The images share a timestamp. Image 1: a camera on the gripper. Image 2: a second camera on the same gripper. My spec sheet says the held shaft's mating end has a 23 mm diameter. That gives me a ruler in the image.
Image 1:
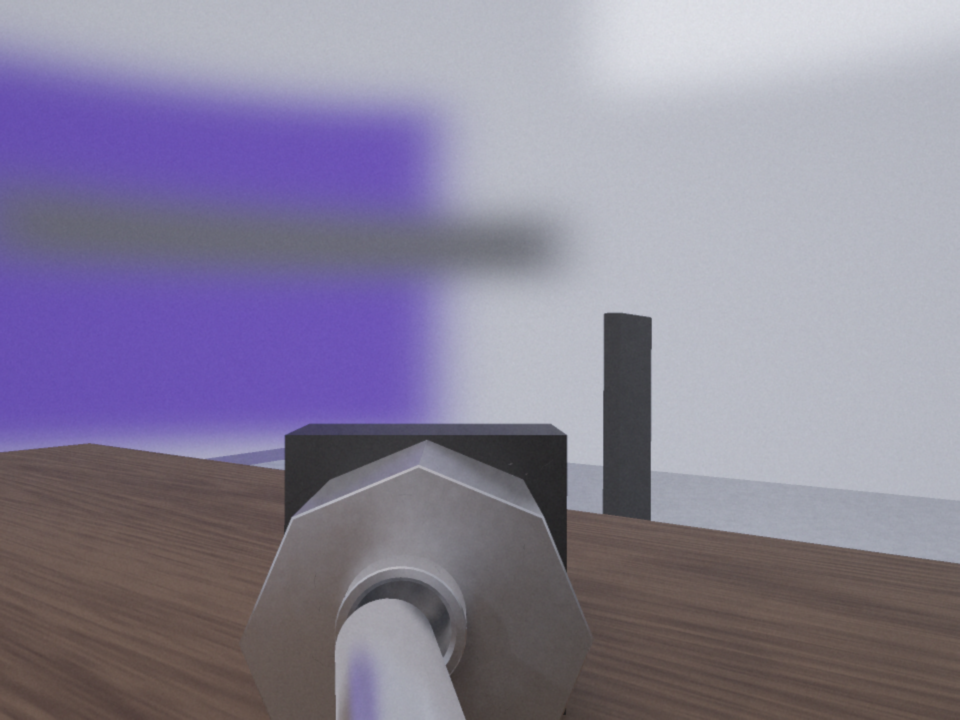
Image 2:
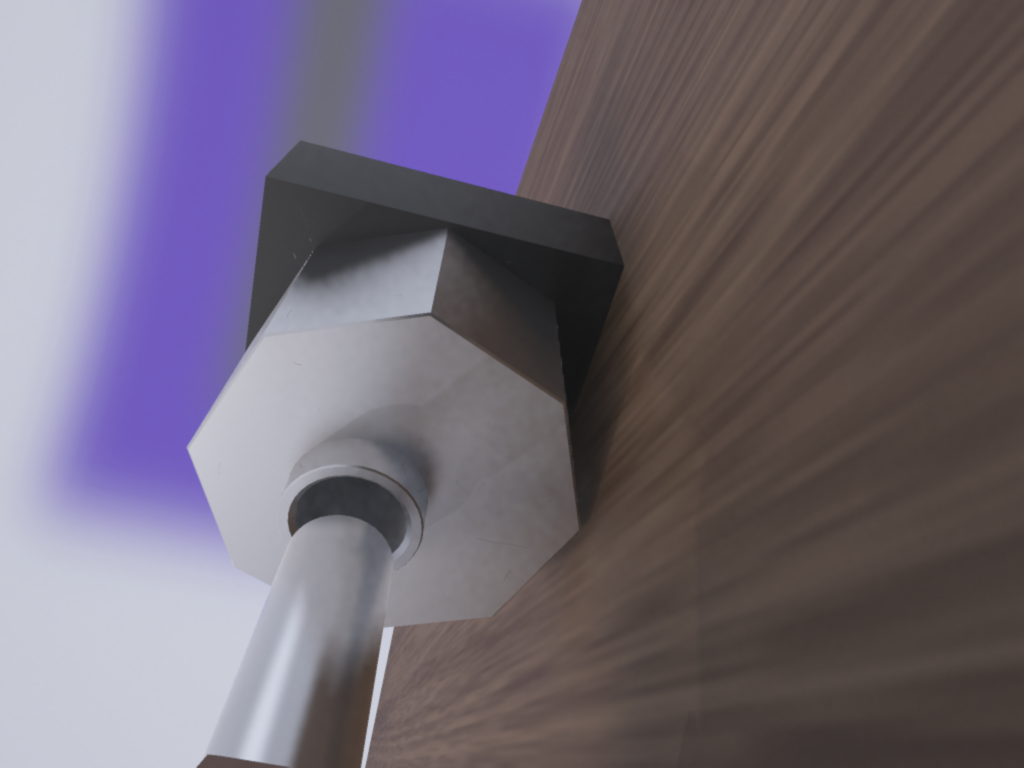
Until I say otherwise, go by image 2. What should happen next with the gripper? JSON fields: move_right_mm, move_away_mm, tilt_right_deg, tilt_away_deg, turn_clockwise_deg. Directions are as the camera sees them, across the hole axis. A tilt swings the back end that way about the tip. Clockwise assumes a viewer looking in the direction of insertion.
{"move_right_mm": 0.1, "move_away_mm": -2.8, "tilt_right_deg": 0, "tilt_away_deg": 10, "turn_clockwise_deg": 0}
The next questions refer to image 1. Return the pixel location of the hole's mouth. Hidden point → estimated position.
(400, 632)
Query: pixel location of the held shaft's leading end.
(385, 647)
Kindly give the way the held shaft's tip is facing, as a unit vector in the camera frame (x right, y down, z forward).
[-0.21, -0.01, 0.98]
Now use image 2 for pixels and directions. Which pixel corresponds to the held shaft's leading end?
(339, 562)
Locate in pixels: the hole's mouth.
(350, 525)
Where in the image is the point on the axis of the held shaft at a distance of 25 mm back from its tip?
(319, 634)
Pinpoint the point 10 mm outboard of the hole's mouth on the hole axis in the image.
(341, 555)
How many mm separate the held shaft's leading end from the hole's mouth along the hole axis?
9 mm
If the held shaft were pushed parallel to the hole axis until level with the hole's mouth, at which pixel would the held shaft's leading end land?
(346, 535)
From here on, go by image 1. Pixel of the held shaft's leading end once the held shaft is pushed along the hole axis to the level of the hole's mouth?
(389, 632)
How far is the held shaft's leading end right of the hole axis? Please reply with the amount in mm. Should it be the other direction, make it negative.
-3
